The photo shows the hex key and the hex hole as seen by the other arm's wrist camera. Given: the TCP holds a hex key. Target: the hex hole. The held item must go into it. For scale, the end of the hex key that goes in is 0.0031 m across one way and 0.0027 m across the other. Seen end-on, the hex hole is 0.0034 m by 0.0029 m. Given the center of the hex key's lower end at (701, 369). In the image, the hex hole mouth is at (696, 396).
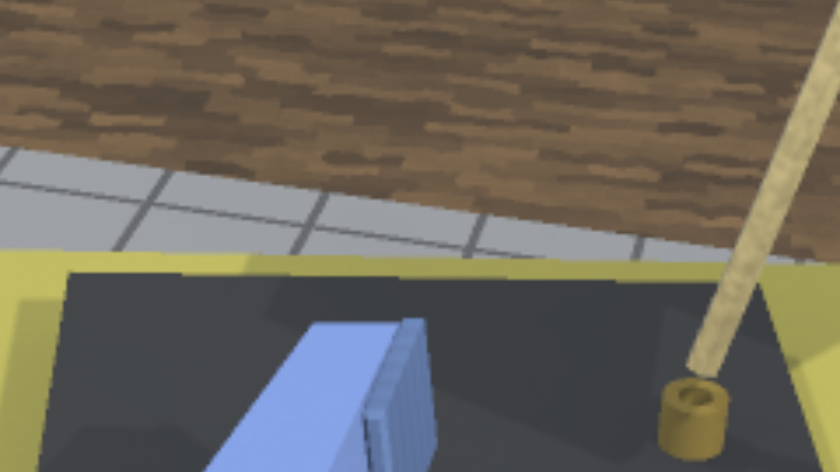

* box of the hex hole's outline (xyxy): [678, 386, 713, 406]
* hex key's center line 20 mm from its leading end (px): (785, 171)
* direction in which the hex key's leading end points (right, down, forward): [-0.34, 0.83, 0.44]
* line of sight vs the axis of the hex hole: 58°
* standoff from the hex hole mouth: 2.5 mm
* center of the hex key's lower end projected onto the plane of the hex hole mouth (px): (698, 393)
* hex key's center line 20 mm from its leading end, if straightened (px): (727, 161)
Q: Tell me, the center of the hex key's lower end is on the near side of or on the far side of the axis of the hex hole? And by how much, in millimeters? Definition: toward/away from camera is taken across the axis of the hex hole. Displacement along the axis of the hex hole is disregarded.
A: 0.5 mm to the far side
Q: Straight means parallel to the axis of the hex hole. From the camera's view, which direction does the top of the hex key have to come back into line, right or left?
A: Left
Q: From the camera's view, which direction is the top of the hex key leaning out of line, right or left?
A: Right
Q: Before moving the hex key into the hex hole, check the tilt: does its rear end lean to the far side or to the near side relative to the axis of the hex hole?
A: far side
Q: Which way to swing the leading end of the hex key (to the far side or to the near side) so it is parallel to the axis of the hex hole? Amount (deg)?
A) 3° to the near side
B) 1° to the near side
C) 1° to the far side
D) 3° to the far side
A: D
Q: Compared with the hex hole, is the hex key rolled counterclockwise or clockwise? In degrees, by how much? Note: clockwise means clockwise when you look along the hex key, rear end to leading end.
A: Can't tell exactly from this view: somewhere between 44° clockwise and 1° clockwise. I'd look again from closer, or from another side.
